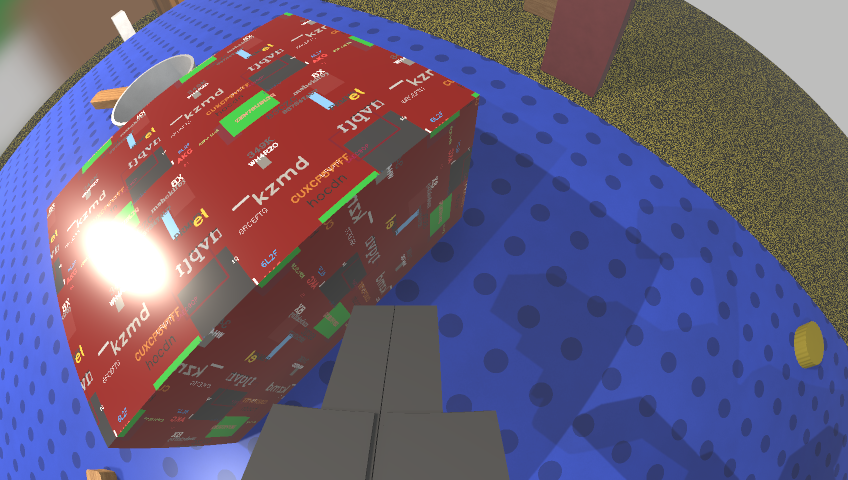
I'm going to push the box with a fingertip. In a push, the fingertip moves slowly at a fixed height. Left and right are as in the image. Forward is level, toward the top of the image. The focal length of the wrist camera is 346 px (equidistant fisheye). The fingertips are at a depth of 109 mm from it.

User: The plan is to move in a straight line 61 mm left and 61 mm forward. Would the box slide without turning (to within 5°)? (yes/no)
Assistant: no
